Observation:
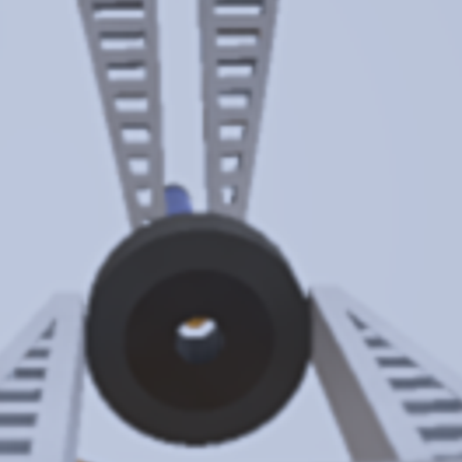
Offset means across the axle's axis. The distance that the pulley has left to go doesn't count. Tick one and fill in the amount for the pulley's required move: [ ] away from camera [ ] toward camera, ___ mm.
Away from camera, 21 mm
